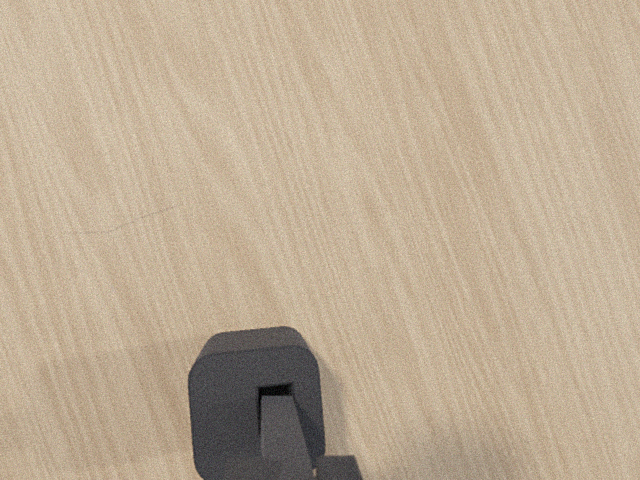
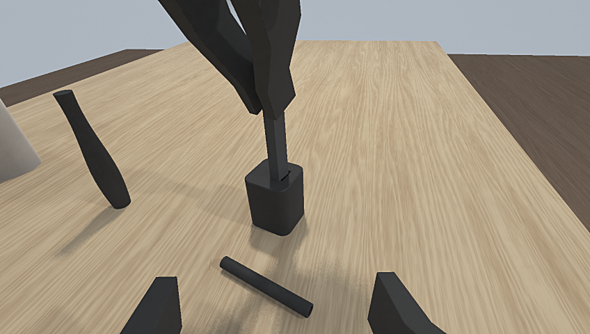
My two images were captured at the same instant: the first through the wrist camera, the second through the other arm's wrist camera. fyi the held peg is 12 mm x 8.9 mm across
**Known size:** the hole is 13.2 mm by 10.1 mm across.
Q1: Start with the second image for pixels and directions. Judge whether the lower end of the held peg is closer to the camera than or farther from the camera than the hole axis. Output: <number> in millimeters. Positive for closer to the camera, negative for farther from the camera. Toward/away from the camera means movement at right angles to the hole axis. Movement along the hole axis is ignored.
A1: 1.9
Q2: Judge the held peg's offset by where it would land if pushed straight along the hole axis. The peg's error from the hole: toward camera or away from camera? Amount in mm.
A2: Toward camera, 1.9 mm.
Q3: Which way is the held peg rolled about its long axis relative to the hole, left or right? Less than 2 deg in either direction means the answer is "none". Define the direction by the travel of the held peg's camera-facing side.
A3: left
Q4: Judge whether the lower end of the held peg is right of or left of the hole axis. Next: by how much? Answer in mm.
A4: left, 1.4 mm
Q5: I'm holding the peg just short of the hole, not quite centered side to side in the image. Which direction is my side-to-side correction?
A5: Rightward.
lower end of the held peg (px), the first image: (276, 416)
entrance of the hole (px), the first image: (276, 408)
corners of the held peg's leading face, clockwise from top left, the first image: (261, 396), (292, 396), (291, 437), (260, 438)
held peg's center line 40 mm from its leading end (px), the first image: (283, 468)
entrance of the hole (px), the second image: (280, 174)
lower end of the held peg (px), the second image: (279, 175)
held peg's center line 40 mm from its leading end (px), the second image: (275, 129)
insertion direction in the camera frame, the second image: [0.04, 0.82, 0.57]
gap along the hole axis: 0.1 mm
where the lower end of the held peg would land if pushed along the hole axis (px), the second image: (279, 175)
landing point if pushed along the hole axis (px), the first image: (276, 416)
